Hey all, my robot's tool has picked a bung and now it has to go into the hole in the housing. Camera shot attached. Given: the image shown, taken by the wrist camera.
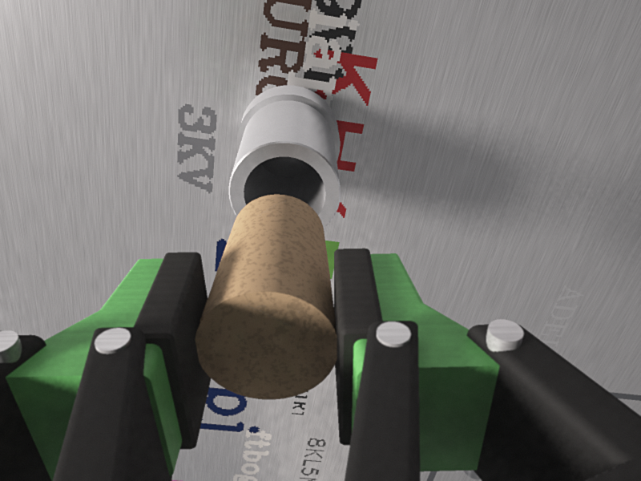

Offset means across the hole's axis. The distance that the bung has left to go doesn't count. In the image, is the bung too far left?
Yes
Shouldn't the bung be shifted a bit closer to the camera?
No
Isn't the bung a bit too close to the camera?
Yes
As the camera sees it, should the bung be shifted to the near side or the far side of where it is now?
the far side
